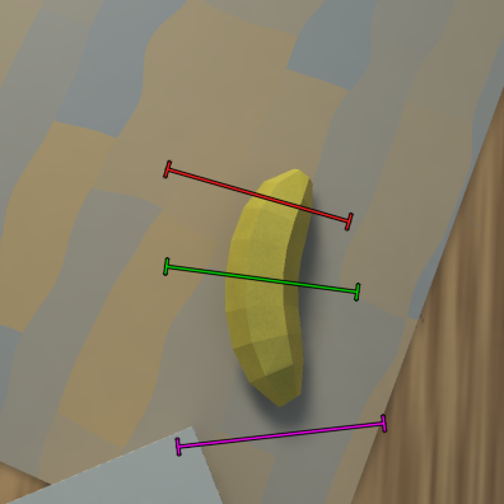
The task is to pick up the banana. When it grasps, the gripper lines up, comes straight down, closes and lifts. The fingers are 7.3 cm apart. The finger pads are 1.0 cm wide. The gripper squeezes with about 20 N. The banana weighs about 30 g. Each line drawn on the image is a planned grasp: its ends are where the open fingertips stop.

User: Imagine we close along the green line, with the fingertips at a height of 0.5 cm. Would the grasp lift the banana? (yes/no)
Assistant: yes
